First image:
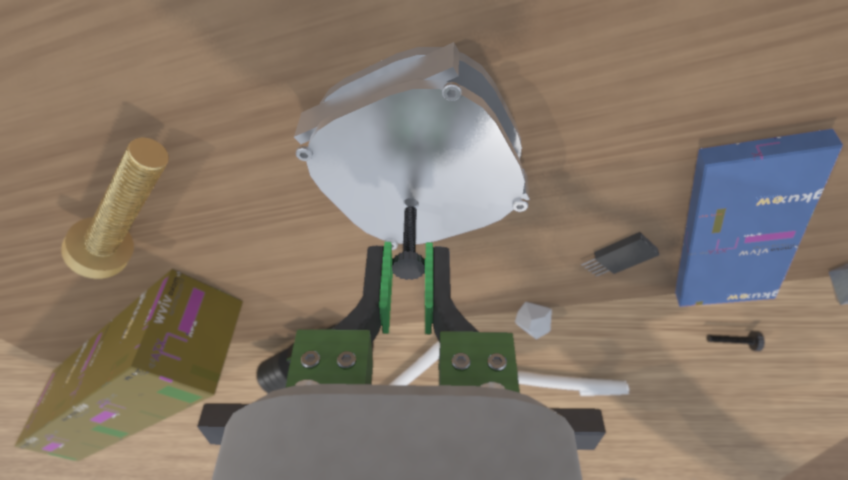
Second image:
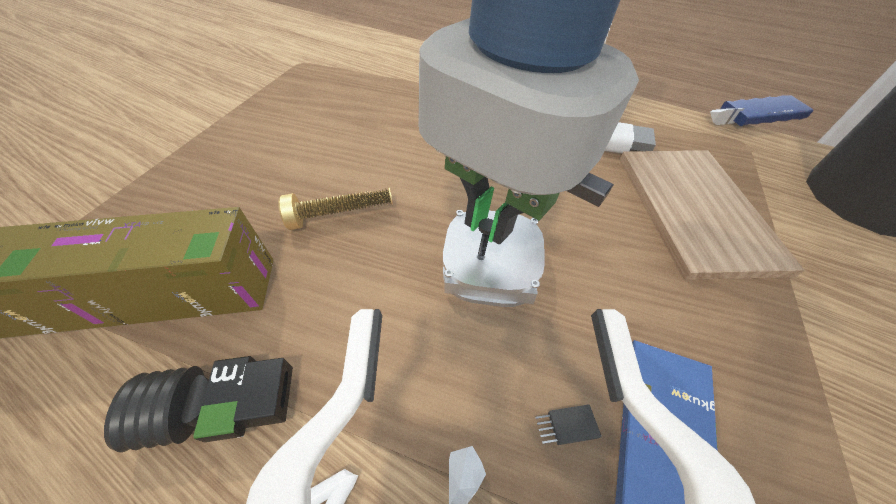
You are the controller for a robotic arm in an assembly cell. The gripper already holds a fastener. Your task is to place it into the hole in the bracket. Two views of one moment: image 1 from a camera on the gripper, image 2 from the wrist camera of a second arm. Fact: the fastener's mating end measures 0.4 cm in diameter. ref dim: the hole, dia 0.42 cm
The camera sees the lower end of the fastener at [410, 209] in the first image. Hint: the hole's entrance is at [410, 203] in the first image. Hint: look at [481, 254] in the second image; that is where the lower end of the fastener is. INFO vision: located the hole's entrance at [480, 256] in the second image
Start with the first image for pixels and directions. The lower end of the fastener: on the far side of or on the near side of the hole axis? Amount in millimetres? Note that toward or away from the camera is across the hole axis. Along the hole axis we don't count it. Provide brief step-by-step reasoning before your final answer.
The first image: leading end at [410, 209], hole at [410, 203]
The second image: leading end at [481, 254], hole at [480, 256]
Let g be the gap along the axis, d the offset away from the first image's camera, and s the offset to the right in the first image
s ≈ 0.1 mm
In the first image it looks 1.9 mm out along the axis: 0.75 g + 0.66 d = 1.9
In the second image it looks 1.5 mm out along the axis: 0.61 g - 0.66 d - 0.43 s = 1.5
Solving: g = 2.5 mm, d = 0.0 mm
Final answer: 0.0 mm
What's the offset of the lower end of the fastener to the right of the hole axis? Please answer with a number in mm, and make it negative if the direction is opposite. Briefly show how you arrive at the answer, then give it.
Leading end at [410, 209], hole at [410, 203]
Gap along the axis ≈ 2.5 mm
Pushed straight in, it lands at [411, 203]
Its miss has a component of 0.3 px right
Scale that way ≈ 3.24 px/mm
Offset = 0.3 / 3.24 = 0.1 mm
Final answer: +0.1
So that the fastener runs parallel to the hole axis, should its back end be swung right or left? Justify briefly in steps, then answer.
Leading end at [410, 209]
20 mm back along its center line: [408, 260]
If it were straight, that would be at [405, 263]
The difference has a component of 2.7 px right
At about 3.56 px/mm, that's 2.7 / 3.56 = 0.8 mm
Its back end leans asin(0.8 / 20) = 2° that way, so its leading end points left
Final answer: Left
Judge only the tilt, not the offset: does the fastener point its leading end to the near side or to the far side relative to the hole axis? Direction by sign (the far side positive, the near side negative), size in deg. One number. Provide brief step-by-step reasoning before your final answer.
If it were straight, the fastener would be seen about 49° from end-on
It's seen about 45° from end-on
Its back end leans 49 - 45 = 4° to the near side, so its leading end points to the far side
Final answer: +4
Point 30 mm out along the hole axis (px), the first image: [403, 285]
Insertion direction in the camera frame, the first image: [0.05, -0.79, 0.61]
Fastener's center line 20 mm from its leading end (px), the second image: [487, 229]
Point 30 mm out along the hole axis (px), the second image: [485, 219]
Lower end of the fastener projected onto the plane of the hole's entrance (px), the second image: [480, 256]
